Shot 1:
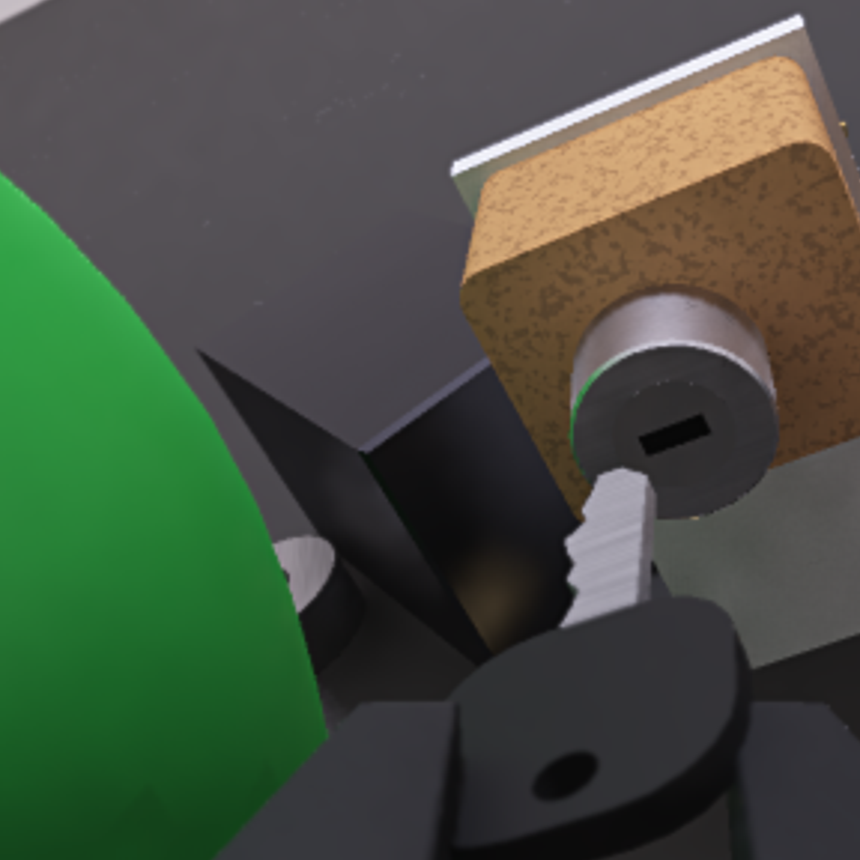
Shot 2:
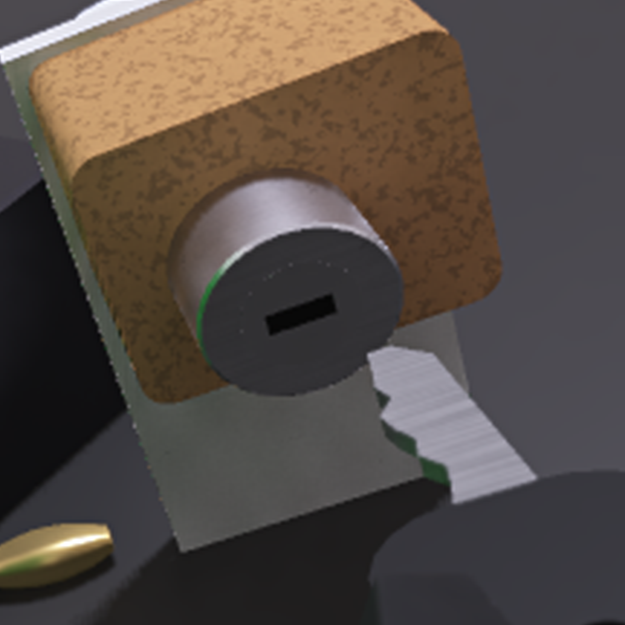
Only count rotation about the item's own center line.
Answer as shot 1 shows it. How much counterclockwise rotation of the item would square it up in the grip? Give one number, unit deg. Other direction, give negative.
-23
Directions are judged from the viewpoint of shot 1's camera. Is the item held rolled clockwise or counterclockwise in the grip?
counterclockwise
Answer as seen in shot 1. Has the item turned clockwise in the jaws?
no
